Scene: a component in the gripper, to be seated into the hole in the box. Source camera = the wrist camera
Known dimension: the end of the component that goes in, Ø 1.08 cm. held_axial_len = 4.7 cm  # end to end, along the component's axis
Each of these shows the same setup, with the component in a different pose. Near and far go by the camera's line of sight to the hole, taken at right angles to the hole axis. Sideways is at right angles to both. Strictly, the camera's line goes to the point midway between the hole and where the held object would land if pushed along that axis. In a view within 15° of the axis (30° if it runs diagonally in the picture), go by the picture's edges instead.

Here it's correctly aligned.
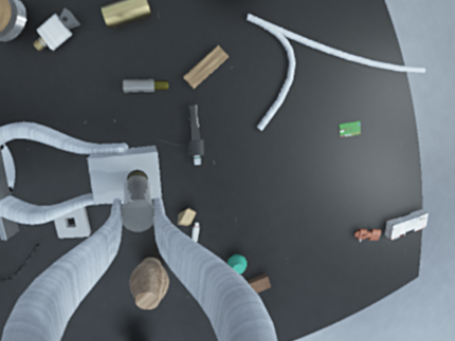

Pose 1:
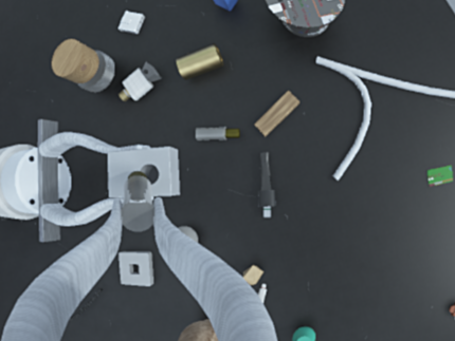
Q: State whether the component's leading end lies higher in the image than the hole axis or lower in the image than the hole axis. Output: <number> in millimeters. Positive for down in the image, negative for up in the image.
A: 3.4
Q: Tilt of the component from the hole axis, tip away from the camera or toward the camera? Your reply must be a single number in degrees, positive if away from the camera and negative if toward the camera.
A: 24
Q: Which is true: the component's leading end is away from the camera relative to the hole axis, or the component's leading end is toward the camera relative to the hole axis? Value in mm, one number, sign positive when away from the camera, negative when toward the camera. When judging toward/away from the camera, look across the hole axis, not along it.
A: 5.1
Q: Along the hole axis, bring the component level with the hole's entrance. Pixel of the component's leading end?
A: (140, 180)
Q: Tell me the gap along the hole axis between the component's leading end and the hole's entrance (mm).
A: 3.9 mm

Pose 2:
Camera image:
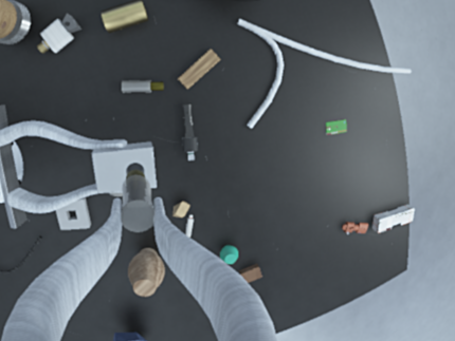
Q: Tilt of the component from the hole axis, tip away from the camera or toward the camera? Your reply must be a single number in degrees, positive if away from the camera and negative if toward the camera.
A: -1
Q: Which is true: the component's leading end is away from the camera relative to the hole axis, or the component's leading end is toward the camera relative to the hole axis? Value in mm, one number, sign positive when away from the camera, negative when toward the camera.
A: -3.3
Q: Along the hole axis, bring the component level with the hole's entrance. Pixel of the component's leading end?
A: (135, 166)
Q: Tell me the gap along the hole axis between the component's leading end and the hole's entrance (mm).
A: 24.8 mm

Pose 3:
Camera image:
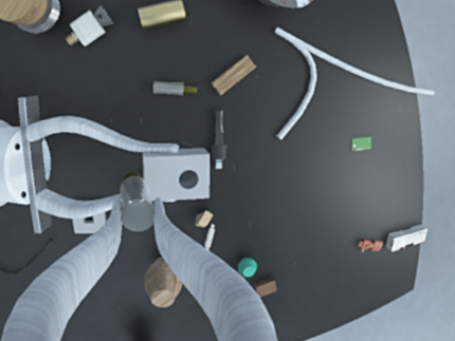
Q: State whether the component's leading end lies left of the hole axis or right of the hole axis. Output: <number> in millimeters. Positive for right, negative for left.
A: -29.7
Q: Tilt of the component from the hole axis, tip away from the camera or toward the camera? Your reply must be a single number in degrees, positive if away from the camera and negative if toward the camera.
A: 0
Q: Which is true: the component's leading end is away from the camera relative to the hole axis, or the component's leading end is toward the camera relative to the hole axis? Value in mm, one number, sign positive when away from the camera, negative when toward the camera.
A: -9.8
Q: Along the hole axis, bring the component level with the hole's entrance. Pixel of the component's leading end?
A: (133, 177)
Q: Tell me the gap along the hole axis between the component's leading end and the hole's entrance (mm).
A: 6.8 mm

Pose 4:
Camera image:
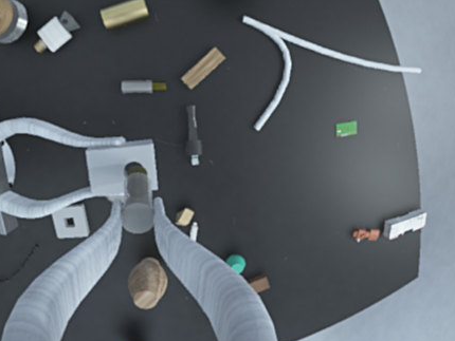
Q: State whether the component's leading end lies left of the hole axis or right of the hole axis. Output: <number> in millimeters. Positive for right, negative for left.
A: 2.0
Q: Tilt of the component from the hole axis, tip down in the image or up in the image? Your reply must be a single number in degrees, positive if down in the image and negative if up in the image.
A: -7
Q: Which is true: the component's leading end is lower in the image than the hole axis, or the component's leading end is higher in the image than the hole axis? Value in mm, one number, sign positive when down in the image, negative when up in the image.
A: 0.0
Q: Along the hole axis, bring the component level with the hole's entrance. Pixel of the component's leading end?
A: (137, 171)
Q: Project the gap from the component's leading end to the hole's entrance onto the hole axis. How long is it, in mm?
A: Hard to tell when looking along the axis: about 3 to 21 mm. A side view would settle it.

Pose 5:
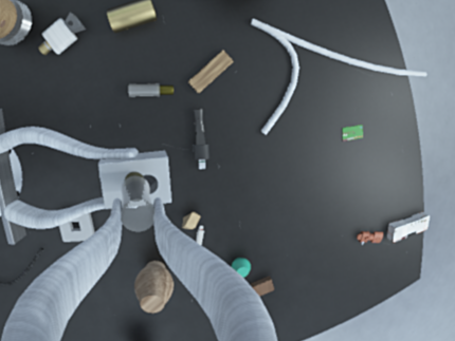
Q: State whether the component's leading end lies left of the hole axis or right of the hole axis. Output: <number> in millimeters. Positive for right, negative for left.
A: -7.1
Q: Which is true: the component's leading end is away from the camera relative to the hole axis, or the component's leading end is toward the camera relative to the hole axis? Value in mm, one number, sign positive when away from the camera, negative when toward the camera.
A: -2.9
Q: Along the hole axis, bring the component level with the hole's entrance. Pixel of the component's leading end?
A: (134, 180)
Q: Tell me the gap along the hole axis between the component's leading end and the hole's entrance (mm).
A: 0.8 mm

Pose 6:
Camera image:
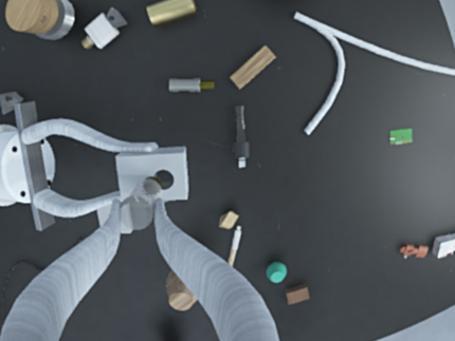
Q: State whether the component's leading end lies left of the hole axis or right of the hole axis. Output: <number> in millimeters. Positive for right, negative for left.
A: -4.3
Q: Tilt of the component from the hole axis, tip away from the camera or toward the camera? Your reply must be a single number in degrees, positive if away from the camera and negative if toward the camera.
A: 5
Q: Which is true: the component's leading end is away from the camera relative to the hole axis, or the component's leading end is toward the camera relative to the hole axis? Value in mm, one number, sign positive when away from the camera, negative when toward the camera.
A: 4.9
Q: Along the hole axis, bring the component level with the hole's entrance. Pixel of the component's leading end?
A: (152, 184)
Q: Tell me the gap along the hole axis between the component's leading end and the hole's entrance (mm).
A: 2.0 mm

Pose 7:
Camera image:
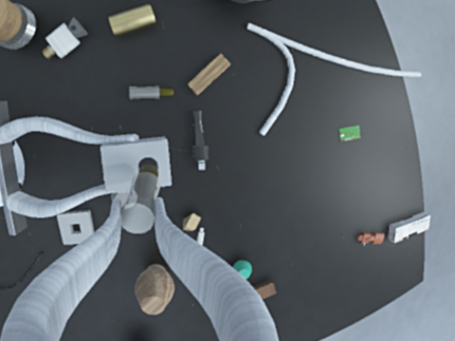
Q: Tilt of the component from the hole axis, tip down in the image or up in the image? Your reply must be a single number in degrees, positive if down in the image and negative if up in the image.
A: -10
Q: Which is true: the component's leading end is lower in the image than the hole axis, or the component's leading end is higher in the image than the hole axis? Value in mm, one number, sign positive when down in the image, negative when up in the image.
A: 1.7
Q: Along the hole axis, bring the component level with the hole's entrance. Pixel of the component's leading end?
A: (148, 170)
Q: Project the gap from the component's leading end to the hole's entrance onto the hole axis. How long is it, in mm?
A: Hard to tell when looking along the axis: about 6 to 24 mm. A side view would settle it.
